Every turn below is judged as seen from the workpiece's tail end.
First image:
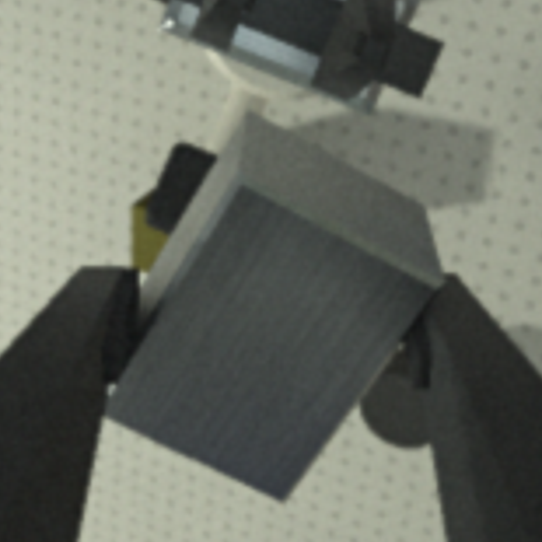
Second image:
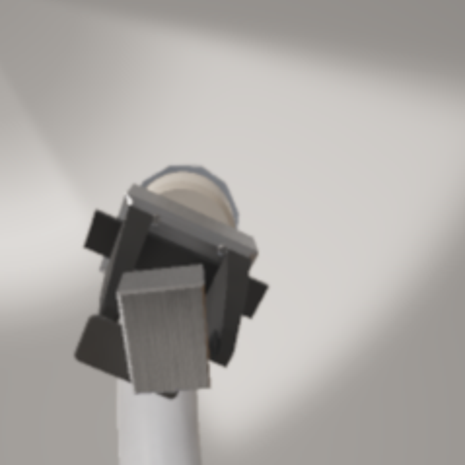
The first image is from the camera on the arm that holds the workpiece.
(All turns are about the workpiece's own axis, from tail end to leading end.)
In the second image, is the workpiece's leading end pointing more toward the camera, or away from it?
Toward
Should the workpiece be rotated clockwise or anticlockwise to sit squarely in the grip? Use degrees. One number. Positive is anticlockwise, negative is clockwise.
29
